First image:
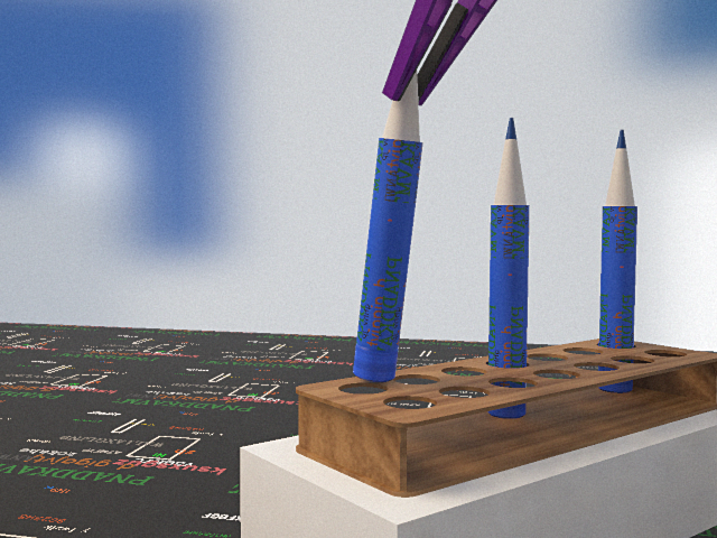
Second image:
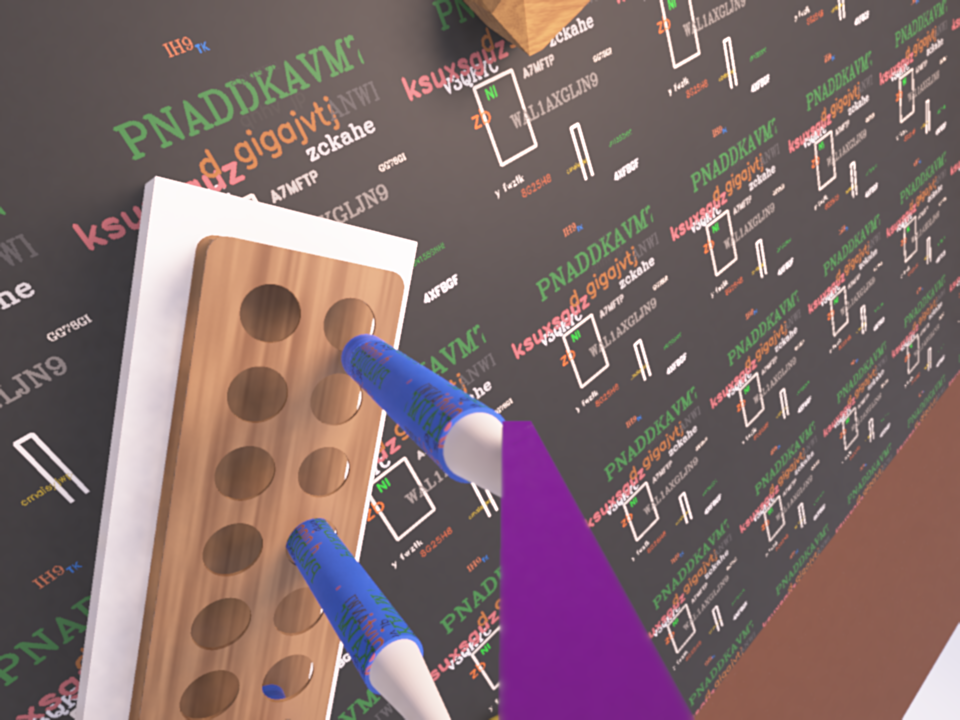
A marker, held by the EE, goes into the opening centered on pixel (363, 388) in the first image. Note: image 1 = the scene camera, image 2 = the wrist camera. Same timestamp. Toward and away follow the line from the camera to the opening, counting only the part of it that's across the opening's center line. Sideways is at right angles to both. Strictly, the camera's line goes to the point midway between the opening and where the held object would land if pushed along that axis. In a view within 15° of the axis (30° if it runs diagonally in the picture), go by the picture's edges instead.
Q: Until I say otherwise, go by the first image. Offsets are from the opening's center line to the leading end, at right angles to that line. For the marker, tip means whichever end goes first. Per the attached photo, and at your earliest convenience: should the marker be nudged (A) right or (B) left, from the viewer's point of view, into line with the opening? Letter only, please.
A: B

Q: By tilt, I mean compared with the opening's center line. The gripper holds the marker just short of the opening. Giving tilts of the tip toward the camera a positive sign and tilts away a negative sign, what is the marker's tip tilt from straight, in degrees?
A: -5°

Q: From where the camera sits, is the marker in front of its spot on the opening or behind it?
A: behind

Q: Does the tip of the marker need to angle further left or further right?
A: Further right

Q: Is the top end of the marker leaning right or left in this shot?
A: Right.
